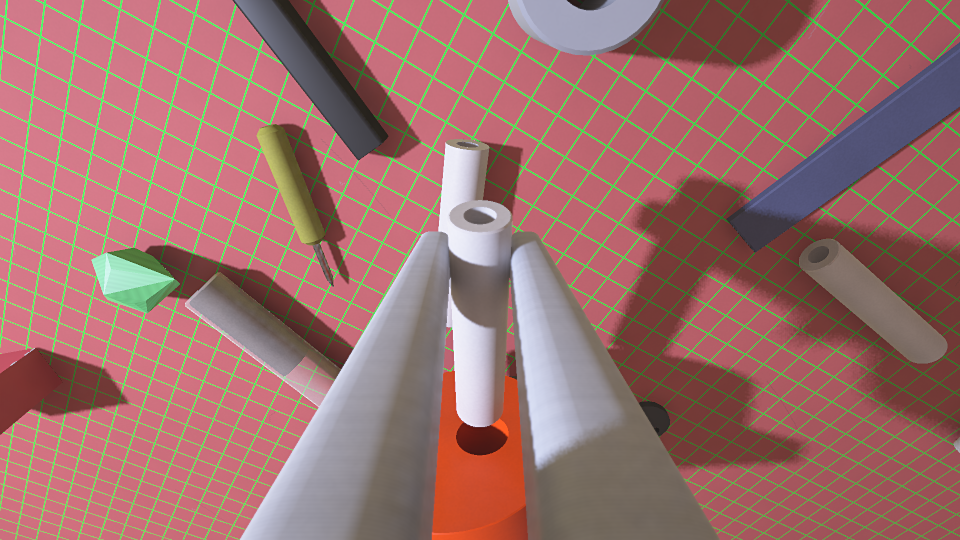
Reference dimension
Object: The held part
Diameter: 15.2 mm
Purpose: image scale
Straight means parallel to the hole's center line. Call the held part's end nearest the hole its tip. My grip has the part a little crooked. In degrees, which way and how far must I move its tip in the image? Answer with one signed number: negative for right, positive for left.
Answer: -5°

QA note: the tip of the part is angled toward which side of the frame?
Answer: Left

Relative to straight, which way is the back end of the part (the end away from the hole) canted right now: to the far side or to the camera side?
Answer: Camera side

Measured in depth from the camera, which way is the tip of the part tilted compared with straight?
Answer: Away from the camera

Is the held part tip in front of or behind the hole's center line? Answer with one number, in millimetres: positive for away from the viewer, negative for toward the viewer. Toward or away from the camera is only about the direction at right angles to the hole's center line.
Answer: 3.7

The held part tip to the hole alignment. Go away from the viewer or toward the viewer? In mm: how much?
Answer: 3.7 mm toward

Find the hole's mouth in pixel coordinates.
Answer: [482, 434]

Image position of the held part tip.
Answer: [479, 406]

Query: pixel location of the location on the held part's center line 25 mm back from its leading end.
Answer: [479, 353]

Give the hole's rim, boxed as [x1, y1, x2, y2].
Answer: [456, 415, 508, 455]

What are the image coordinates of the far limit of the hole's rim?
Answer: [479, 415]

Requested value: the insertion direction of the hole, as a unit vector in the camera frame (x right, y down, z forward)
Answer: [0.10, 0.88, 0.46]

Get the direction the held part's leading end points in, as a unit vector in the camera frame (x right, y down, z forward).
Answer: [0.00, 0.79, 0.61]

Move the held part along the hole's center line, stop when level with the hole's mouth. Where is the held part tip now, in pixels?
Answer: [482, 425]

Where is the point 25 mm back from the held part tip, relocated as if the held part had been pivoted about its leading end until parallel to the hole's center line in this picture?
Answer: [471, 343]
